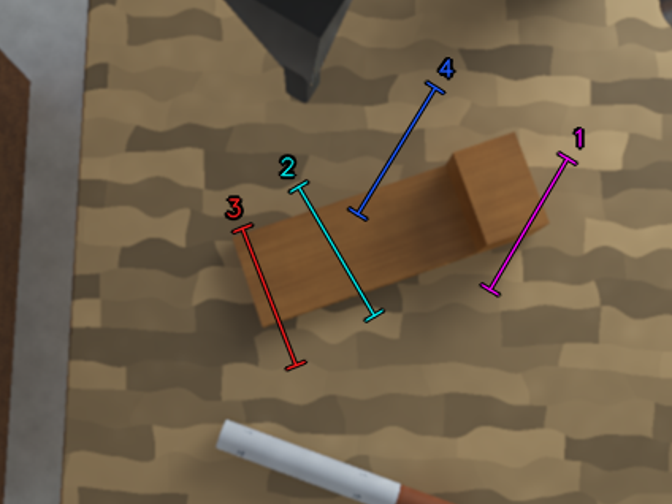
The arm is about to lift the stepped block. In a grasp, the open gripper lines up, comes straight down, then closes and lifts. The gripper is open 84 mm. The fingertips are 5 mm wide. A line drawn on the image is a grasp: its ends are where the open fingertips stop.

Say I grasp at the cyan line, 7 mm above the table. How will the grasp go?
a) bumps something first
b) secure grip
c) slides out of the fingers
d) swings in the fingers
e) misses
b
